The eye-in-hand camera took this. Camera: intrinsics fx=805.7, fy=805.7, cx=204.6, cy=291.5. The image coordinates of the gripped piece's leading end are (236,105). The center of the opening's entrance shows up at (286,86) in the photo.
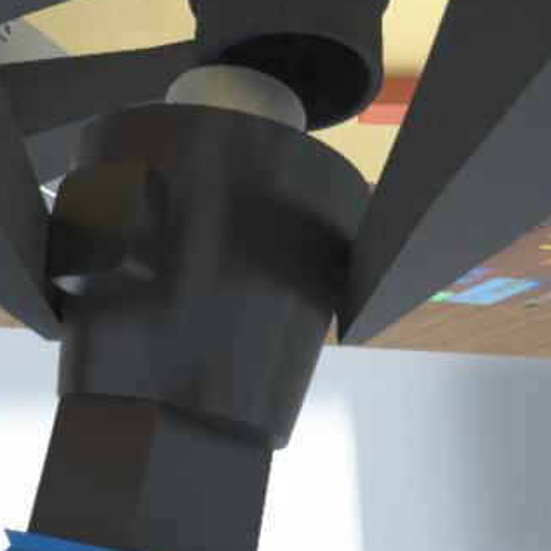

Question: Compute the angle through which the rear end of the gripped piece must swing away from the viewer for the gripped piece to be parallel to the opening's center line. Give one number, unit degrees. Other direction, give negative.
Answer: 0
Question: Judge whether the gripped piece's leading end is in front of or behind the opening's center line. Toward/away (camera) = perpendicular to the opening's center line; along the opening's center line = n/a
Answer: behind
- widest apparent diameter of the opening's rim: 164 px
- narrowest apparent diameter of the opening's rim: 94 px
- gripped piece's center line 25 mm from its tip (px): (203,270)
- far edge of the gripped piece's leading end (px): (237,139)
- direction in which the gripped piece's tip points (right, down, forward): [0.19, -0.93, 0.31]
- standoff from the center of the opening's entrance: 1.5 mm
